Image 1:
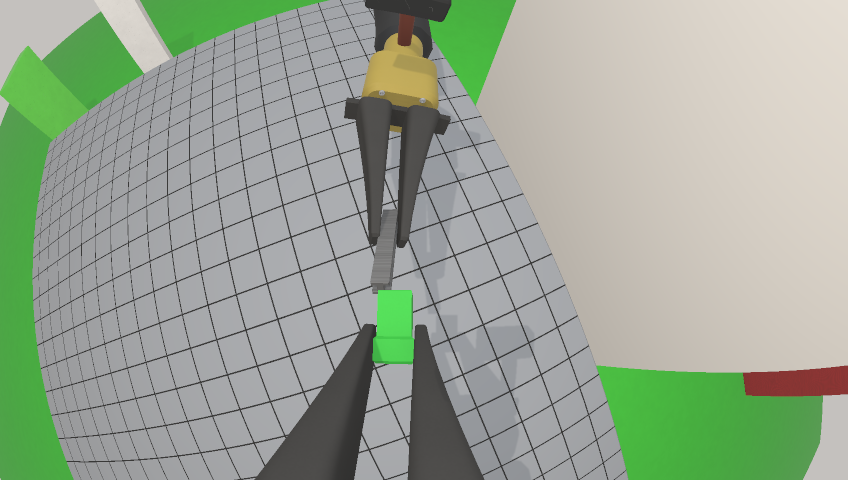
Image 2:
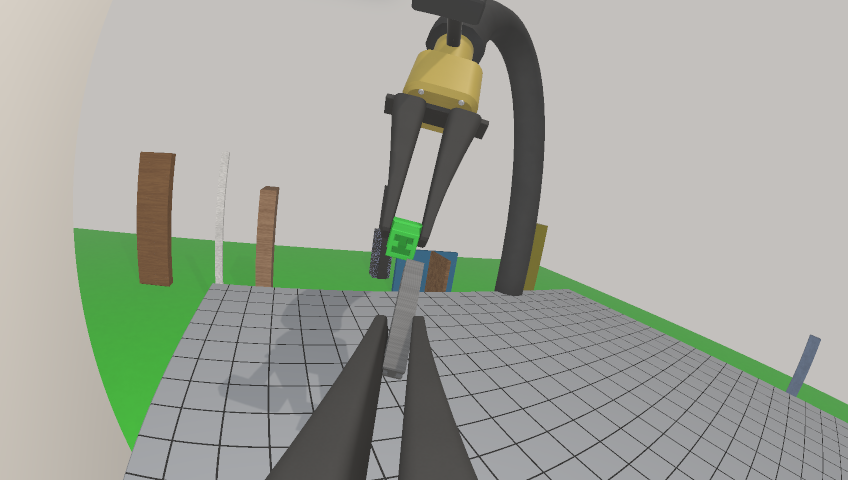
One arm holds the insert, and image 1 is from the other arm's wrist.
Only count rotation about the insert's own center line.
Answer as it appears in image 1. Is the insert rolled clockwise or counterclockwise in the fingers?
Counterclockwise
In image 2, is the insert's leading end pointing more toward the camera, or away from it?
Away
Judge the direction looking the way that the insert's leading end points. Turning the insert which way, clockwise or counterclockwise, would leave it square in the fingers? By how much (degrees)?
Counterclockwise, 15°
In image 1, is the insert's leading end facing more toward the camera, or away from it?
Toward
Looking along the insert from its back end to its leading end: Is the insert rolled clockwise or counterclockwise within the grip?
Clockwise
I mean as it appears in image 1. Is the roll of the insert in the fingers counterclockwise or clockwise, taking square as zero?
Counterclockwise
